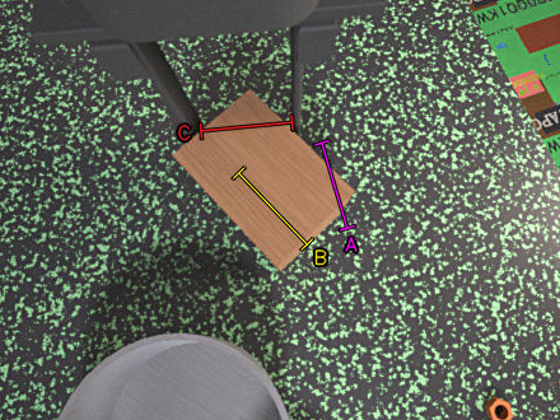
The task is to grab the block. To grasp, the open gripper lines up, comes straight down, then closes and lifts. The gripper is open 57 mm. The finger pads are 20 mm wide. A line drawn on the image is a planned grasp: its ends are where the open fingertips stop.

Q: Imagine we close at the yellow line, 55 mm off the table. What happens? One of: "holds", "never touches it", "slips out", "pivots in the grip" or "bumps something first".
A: bumps something first
